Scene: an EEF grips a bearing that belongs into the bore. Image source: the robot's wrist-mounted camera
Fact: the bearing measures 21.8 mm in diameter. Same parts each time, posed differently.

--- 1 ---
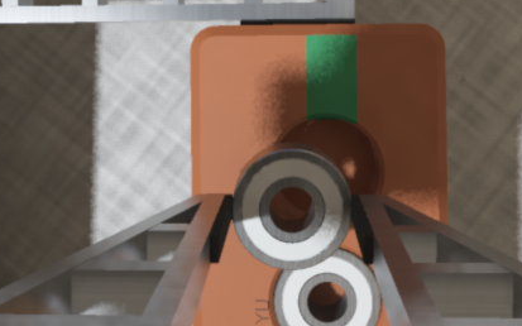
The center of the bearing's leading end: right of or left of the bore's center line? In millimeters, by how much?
7 mm left
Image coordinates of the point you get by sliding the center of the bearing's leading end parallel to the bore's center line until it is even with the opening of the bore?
(290, 191)

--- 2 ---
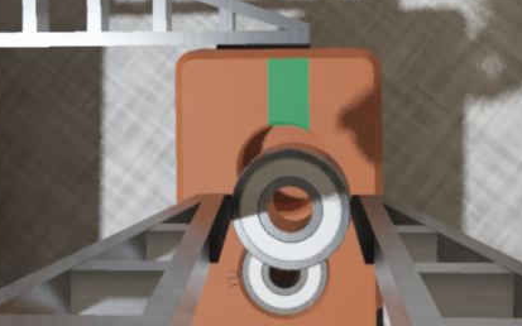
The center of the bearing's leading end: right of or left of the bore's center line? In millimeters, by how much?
4 mm right
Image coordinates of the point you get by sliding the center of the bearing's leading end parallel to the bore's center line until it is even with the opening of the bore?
(298, 158)

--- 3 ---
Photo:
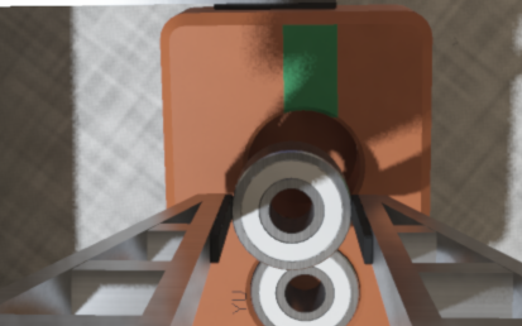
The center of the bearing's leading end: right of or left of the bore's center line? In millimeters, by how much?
2 mm left
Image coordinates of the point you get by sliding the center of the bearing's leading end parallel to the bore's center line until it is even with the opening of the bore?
(291, 193)

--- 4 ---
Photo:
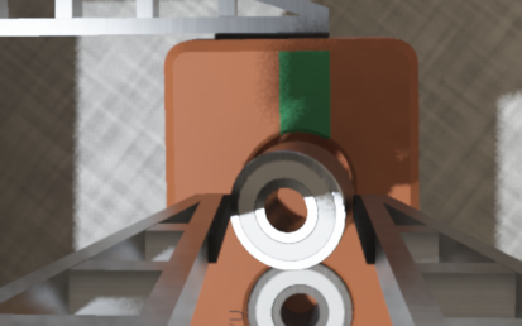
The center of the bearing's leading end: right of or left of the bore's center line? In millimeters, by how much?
0 mm
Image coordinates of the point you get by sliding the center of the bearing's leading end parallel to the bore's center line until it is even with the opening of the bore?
(298, 186)

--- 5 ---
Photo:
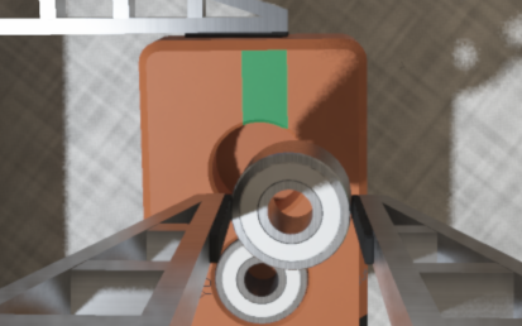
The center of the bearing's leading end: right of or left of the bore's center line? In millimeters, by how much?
8 mm right
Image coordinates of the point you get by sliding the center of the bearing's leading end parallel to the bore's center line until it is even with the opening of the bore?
(294, 159)
